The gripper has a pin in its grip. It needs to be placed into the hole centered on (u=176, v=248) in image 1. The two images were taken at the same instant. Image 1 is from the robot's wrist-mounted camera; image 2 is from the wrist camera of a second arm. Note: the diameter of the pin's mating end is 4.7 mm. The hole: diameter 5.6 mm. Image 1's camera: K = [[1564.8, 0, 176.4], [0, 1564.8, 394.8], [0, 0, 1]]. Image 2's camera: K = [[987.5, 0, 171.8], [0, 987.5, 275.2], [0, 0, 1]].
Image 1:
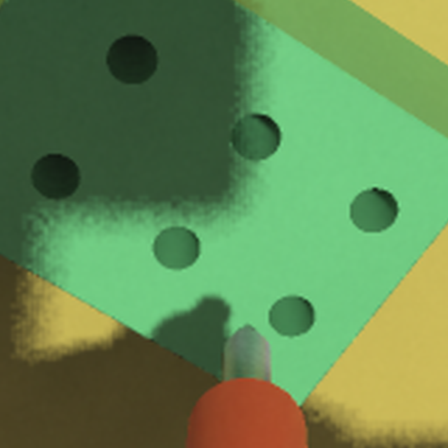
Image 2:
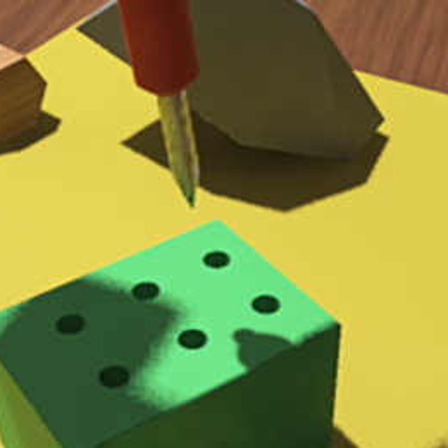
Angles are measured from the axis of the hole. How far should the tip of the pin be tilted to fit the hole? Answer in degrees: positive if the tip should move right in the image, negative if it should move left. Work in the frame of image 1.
-2°

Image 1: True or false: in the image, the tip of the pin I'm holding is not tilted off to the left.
True

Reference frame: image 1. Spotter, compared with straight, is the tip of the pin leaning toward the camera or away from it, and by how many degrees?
Away from the camera, 7°

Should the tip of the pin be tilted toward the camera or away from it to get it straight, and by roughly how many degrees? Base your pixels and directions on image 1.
Toward the camera, 7°

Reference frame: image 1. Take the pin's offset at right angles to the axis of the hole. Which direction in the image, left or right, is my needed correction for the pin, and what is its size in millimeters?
Left, 7.5 mm

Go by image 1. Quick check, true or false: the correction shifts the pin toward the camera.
False

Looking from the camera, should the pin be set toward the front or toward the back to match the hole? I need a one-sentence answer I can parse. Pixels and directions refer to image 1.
It should be set toward the back.
